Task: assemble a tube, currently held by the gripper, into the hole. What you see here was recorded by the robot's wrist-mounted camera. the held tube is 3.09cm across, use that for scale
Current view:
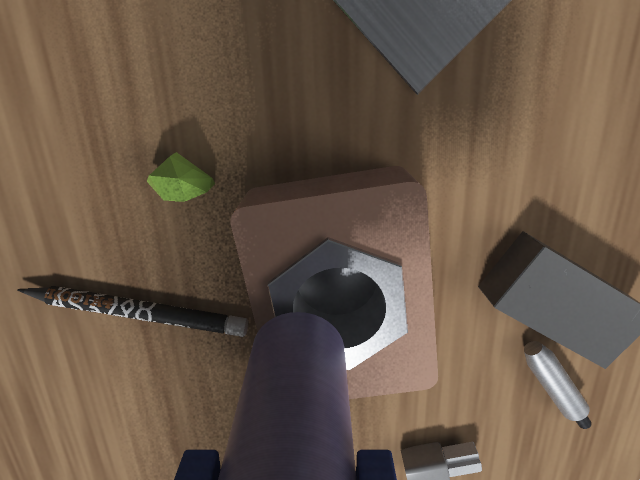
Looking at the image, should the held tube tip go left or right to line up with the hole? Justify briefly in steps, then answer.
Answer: Leading end at (298, 352), hole at (339, 310)
Gap along the axis ≈ 4.2 mm
Pushed straight in, it lands at (299, 344)
Its miss has a component of 40.1 px left
Scale that way ≈ 2.95 px/mm
Offset = 40.1 / 2.95 = 13.6 mm
Answer: right

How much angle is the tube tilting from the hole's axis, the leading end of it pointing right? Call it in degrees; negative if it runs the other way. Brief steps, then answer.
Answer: Leading end at (298, 352)
30 mm back along its center line: (292, 422)
If it were straight, that would be at (292, 422)
The difference has a component of 0.0 px right
At about 3.76 px/mm, that's 0.0 / 3.76 = 0.0 mm
Its rear end leans asin(0.0 / 30) = 0° that way
Answer: 0

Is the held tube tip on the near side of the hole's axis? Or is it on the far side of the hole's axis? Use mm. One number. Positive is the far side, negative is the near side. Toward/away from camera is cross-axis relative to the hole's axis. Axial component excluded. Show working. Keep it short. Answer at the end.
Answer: Leading end at (298, 352), hole at (339, 310)
Gap along the axis ≈ 4.2 mm
Pushed straight in, it lands at (299, 344)
Its miss has a component of 34.5 px to the far side
Scale that way ≈ 2.52 px/mm
Offset = 34.5 / 2.52 = 13.7 mm
Answer: 13.7
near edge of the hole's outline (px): (340, 267)
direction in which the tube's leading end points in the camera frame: [0.00, -0.36, 0.93]
